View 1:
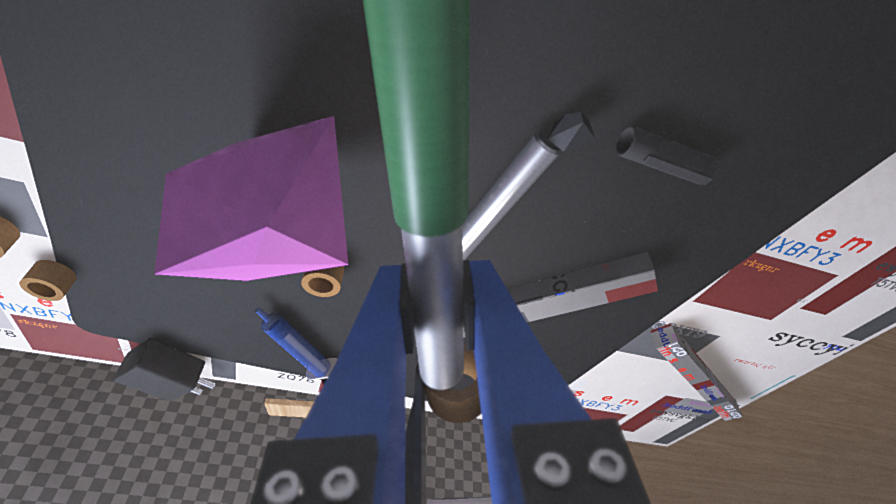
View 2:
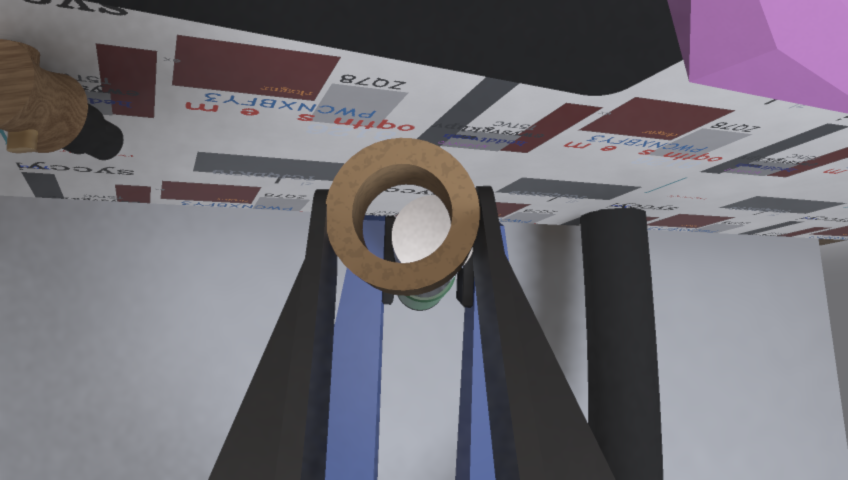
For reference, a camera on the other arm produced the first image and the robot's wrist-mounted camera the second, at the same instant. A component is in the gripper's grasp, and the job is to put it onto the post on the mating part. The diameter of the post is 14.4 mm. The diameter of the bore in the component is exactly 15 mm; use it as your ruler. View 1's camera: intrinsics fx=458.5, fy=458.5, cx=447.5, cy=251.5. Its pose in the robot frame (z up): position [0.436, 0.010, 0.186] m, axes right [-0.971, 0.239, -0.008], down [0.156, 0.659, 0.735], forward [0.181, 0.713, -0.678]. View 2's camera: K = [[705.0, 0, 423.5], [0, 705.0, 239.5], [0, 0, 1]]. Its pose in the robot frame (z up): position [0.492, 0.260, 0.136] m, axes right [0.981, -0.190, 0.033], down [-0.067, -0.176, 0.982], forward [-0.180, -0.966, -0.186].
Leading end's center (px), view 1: (456, 369)
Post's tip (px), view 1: (441, 369)
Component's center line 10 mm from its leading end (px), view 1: (457, 384)
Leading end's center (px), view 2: (406, 228)
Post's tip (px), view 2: (433, 236)
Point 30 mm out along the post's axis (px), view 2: (442, 204)
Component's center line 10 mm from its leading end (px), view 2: (403, 218)
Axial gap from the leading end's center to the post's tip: 2.1 mm
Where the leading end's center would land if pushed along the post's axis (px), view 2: (406, 229)
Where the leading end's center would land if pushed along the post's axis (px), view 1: (455, 366)
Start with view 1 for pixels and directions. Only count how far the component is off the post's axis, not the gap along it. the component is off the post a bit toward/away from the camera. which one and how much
away, 1.0 mm
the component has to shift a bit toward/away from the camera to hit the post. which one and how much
toward, 1.0 mm
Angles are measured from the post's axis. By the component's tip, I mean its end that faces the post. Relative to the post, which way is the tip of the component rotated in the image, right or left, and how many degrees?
Left, 3 degrees
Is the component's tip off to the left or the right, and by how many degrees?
The left, 3°
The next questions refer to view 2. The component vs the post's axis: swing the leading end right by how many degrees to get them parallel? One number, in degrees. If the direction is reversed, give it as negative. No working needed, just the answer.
-3
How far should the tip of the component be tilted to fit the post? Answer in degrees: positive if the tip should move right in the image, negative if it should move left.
-3°
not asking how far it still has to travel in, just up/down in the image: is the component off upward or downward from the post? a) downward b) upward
b
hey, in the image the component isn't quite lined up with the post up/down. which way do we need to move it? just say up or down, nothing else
down
